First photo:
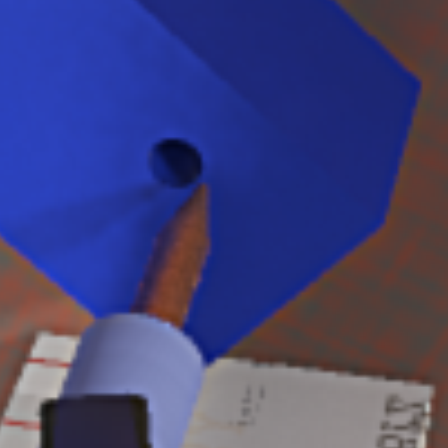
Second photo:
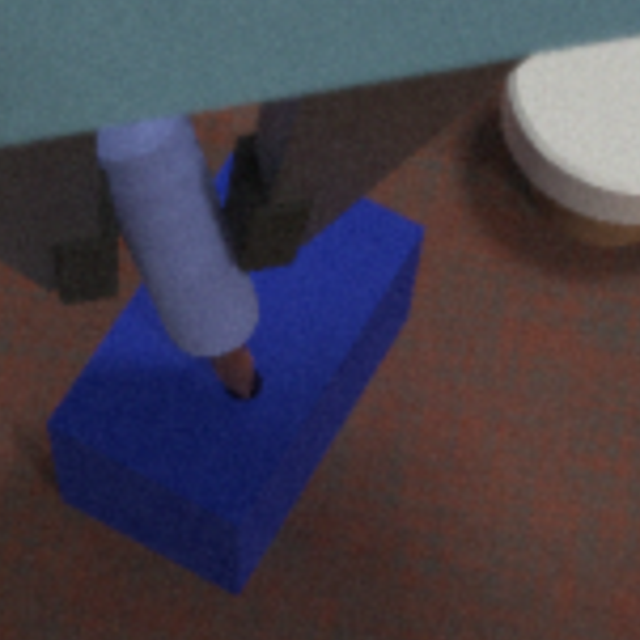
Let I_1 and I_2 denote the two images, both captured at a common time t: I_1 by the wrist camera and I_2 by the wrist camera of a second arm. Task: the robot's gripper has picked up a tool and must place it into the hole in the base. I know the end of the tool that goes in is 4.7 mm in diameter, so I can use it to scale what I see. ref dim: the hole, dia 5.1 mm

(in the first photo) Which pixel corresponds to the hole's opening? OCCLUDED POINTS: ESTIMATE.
(175, 163)
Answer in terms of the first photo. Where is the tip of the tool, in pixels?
(203, 186)
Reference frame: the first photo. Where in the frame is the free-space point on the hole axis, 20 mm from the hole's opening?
(125, 288)
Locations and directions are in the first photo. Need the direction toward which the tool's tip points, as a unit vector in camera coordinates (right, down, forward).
[0.30, -0.81, 0.50]
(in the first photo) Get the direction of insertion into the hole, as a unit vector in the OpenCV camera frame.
[0.28, -0.70, 0.66]
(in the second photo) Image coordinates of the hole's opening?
(243, 383)
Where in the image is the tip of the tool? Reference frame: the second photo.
(246, 395)
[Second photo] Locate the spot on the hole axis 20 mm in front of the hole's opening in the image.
(244, 307)
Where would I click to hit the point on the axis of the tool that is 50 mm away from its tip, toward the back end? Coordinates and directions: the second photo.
(153, 178)
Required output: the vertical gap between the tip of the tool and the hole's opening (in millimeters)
3 mm
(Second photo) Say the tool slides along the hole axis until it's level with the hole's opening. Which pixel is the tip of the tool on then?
(246, 405)
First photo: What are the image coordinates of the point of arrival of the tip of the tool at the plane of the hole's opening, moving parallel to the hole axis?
(210, 168)
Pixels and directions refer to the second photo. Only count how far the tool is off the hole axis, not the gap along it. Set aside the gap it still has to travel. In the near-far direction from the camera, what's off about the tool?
It's too near the camera.
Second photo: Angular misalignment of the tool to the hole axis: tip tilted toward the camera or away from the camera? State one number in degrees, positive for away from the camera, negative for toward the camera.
0
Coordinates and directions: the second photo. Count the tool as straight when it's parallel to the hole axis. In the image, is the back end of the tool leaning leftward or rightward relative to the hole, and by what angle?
Leftward, 12°
